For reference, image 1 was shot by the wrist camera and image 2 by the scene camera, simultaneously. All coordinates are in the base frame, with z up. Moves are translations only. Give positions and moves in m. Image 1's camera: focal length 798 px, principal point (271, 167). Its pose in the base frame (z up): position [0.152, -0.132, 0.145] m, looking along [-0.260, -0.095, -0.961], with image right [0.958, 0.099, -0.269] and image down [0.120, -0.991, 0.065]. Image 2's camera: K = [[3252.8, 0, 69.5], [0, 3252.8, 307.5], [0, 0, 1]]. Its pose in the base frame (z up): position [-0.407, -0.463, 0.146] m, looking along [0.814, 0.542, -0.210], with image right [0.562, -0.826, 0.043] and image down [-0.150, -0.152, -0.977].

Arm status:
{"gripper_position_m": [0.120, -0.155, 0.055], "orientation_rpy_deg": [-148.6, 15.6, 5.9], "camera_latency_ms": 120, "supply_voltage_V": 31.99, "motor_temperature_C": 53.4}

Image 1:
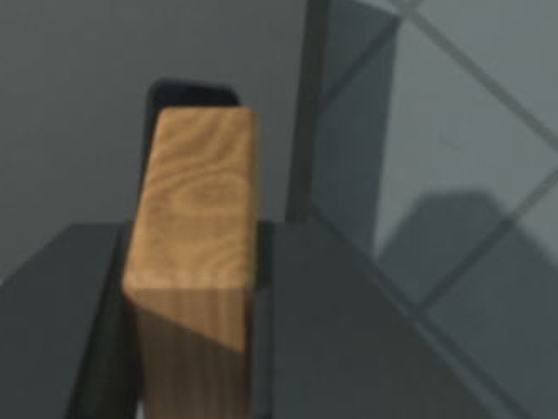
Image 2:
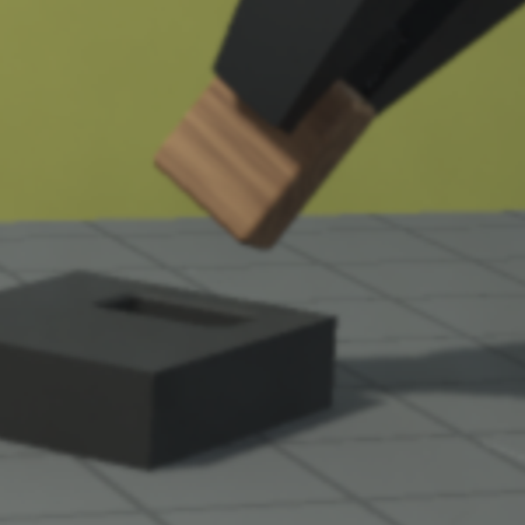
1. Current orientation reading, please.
[-148.6, 15.6, 5.9]
